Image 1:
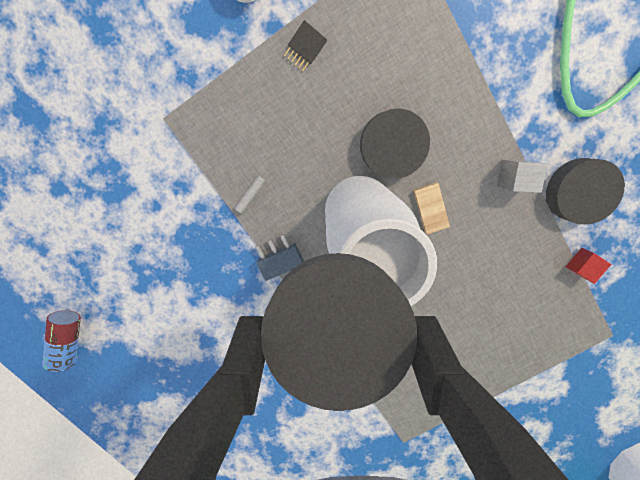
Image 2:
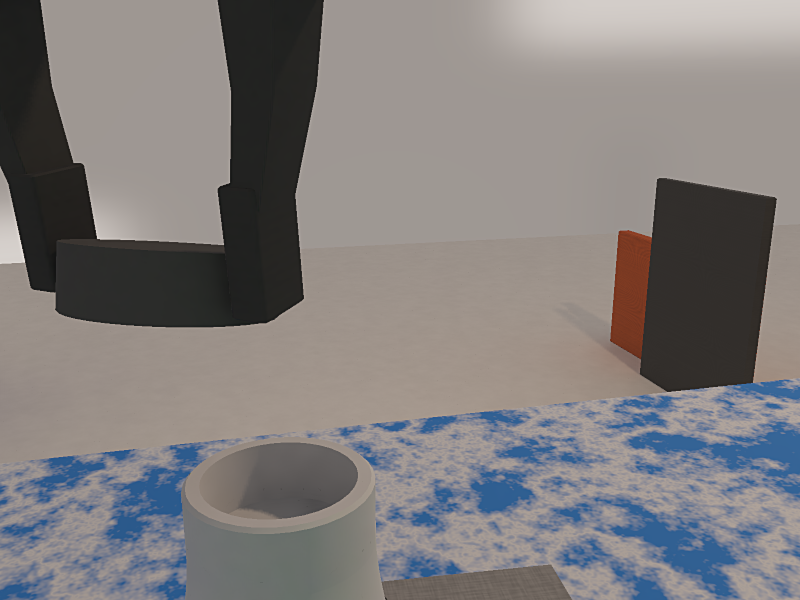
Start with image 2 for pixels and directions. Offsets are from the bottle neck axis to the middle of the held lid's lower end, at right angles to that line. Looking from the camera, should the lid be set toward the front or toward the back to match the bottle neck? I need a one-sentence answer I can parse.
It should be set toward the front.
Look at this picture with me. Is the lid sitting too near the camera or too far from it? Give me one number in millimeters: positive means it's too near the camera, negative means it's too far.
-12 mm
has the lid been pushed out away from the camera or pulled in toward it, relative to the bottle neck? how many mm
pushed out away from the camera, 12 mm
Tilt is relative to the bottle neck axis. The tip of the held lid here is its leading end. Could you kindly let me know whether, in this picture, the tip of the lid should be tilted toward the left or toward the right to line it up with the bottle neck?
The tip should be tilted toward the right.
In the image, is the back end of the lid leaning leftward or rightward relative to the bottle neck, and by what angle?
Rightward, 5.8°
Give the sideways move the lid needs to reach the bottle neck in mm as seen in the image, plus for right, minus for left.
+24 mm
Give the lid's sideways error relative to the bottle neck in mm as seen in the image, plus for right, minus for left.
-24 mm
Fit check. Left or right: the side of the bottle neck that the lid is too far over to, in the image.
Left
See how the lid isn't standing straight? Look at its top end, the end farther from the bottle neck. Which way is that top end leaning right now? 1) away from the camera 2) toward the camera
1
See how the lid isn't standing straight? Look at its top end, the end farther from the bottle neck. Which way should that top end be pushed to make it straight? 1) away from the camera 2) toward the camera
2
